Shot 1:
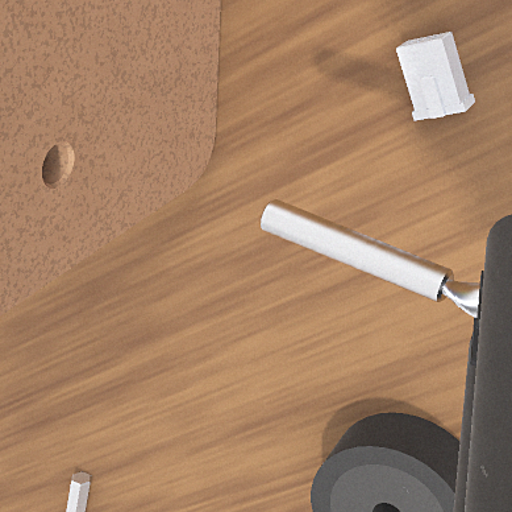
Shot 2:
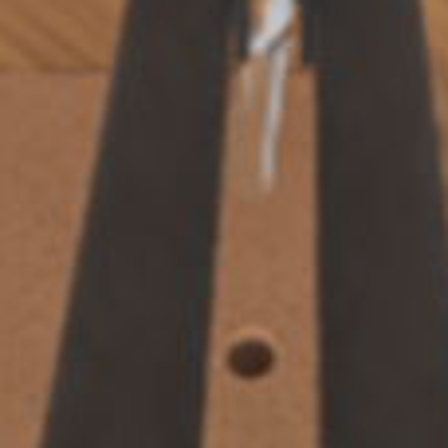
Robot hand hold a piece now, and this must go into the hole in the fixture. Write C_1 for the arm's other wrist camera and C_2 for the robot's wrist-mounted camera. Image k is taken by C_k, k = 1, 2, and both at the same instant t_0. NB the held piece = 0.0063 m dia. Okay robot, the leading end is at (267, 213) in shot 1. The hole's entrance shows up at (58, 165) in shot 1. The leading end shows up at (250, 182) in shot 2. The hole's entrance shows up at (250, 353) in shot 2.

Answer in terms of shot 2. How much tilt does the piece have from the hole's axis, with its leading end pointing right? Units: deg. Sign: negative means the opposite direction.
-4
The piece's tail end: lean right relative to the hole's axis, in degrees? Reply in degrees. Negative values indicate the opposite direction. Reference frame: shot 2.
4
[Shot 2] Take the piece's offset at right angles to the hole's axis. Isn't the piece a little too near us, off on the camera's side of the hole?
No
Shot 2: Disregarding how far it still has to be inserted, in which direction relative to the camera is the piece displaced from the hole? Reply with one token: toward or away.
away
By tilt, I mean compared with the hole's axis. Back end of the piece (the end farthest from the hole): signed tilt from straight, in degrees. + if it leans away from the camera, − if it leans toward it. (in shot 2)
-5°
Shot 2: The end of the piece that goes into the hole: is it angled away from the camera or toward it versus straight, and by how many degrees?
Away from the camera, 5°
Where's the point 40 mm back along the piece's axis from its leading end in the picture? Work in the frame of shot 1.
(462, 293)
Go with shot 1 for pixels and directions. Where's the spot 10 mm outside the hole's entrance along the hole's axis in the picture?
(106, 178)
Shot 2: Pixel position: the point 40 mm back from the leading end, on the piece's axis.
(270, 16)
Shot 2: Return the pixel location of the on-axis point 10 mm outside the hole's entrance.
(250, 320)
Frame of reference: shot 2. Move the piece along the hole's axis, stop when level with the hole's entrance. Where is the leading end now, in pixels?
(252, 331)
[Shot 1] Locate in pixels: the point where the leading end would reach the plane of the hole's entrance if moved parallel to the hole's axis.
(71, 158)
